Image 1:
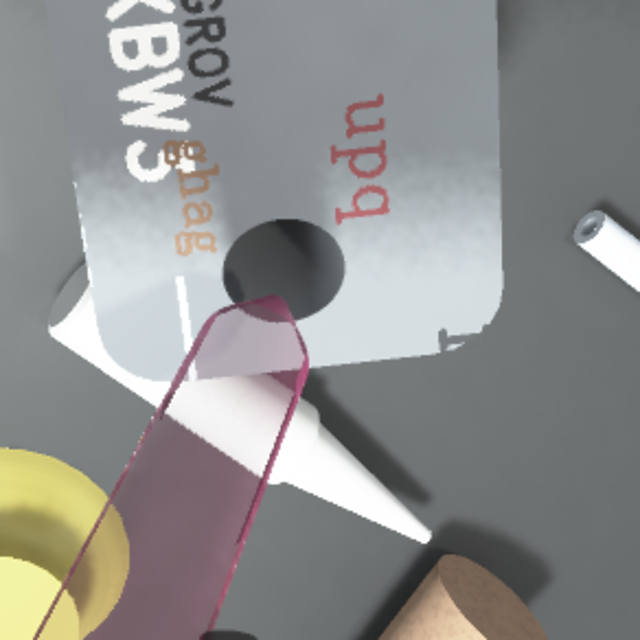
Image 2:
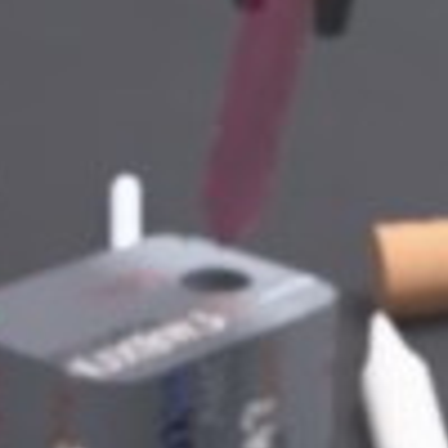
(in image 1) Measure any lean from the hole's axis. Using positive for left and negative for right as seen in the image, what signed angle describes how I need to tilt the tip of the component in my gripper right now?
18°

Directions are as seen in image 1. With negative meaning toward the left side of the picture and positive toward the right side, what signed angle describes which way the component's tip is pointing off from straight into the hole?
+18°

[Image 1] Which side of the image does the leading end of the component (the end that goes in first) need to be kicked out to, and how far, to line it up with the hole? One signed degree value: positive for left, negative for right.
18°

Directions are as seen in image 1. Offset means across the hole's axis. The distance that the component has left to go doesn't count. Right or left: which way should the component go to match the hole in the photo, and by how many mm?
Right, 2.0 mm

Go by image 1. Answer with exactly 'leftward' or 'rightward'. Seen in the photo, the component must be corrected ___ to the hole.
rightward

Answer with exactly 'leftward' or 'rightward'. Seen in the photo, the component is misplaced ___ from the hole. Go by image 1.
leftward

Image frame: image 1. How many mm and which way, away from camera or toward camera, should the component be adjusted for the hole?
1.3 mm away from the camera.

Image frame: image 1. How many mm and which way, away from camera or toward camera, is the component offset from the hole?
1.3 mm toward the camera.

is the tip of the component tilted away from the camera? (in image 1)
yes
